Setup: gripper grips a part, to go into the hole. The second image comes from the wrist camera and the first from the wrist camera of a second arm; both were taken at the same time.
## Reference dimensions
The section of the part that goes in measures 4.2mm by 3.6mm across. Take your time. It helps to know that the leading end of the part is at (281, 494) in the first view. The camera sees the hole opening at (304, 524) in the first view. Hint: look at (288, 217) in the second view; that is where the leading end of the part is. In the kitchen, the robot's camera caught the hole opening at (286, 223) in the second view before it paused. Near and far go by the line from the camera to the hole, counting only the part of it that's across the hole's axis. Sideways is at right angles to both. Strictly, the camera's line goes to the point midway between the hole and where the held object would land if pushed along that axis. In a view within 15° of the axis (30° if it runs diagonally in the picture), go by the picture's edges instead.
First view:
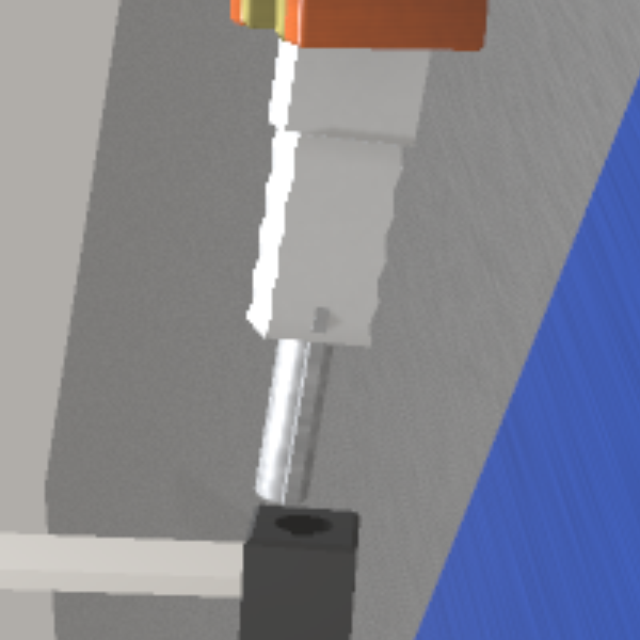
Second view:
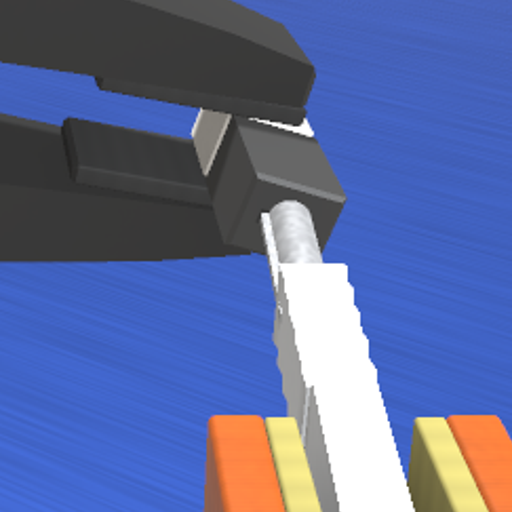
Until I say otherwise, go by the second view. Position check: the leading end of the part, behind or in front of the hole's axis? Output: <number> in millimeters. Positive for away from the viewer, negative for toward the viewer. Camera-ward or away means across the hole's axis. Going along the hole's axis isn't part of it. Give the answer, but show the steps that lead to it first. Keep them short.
The second view: tip at (288, 217), hole at (286, 223)
The first view: tip at (281, 494), hole at (304, 524)
Let g be the gap along the axis, d the offset away from the second view's camera, and s the offset to the right in the second view
s ≈ 0.4 mm
In the second view it looks -0.4 mm out along the axis: 0.53 g + 0.85 d = -0.4
In the first view it looks 1.9 mm out along the axis: 0.96 g + 0.19 d + 0.23 s = 1.9
Solving: g = 2.3 mm, d = -1.9 mm
So: -1.9
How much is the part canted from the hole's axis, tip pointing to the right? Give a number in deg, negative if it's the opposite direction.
+5
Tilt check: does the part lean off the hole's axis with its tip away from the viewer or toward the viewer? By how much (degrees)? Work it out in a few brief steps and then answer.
If it were straight, the part would be seen about 32° from end-on
It's seen about 35° from end-on
Its back end leans 35 - 32 = 3° away from the viewer, so its tip points toward the viewer
So: Toward, 3°
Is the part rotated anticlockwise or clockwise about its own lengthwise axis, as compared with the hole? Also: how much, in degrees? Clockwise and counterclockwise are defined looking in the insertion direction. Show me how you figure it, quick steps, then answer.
Across its tip, its midline runs from (264, 217) to (313, 218)
Matched to the hole, that would run from (265, 210) to (311, 224)
So it's rolled about 18° anticlockwise
So: Anticlockwise, 18°
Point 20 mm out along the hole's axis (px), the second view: (344, 366)
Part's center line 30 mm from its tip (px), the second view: (354, 497)
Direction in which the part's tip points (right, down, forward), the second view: [0.04, -0.41, 0.91]
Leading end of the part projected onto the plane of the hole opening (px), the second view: (283, 204)
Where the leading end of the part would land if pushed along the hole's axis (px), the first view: (279, 526)
